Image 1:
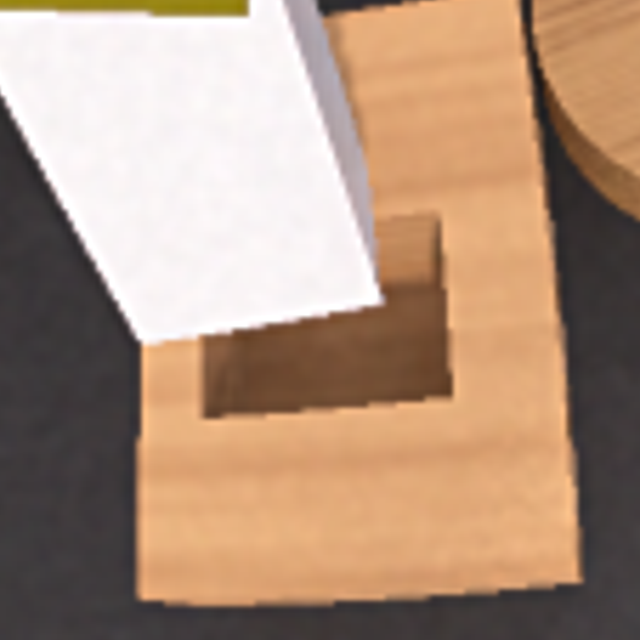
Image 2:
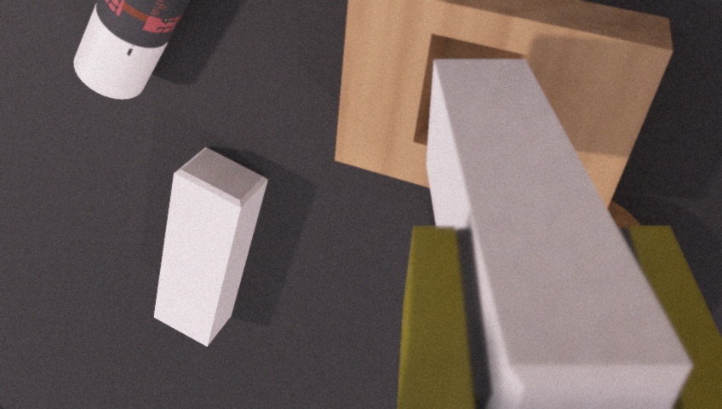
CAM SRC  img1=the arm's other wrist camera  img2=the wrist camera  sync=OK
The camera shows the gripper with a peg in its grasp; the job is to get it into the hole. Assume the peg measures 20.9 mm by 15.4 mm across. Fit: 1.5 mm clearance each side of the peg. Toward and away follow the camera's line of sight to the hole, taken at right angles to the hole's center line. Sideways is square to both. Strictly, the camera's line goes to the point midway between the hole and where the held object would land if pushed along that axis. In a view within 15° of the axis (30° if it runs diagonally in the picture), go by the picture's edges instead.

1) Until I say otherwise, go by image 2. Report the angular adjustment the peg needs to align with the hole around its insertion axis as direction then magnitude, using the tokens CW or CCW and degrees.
CW 6
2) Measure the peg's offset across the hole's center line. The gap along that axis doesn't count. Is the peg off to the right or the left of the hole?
It's off to the right.
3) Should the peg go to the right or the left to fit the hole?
It should go to the left.
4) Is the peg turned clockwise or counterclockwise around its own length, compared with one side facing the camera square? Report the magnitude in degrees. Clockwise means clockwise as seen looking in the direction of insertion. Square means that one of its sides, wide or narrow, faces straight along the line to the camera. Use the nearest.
clockwise, 21 degrees
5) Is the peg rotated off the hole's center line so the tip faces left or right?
left
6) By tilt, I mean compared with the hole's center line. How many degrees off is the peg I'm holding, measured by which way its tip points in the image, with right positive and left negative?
-20°
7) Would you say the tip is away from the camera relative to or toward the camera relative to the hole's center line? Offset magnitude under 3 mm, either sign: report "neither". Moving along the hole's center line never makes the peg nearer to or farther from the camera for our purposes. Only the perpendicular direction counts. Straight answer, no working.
toward
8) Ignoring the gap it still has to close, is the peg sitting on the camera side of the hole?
Yes
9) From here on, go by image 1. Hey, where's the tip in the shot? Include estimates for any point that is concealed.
(262, 263)
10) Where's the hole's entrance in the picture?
(322, 316)
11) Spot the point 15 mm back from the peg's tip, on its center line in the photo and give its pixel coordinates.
(215, 151)
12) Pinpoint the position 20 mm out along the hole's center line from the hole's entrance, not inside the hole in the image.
(267, 256)
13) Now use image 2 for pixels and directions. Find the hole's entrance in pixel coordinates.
(465, 101)
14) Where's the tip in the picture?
(471, 111)
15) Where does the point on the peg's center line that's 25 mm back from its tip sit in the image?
(496, 190)
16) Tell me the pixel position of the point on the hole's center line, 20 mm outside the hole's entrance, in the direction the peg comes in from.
(440, 147)
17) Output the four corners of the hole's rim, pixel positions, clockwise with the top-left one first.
(431, 33), (527, 55), (497, 165), (413, 142)
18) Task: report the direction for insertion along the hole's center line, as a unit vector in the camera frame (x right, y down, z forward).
[0.35, -0.52, 0.78]
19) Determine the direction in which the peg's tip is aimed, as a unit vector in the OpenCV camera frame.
[0.00, -0.59, 0.81]
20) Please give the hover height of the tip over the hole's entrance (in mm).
9.9 mm
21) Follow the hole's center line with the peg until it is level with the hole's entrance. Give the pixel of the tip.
(482, 90)
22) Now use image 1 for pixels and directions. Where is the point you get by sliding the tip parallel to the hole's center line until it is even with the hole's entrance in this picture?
(289, 292)
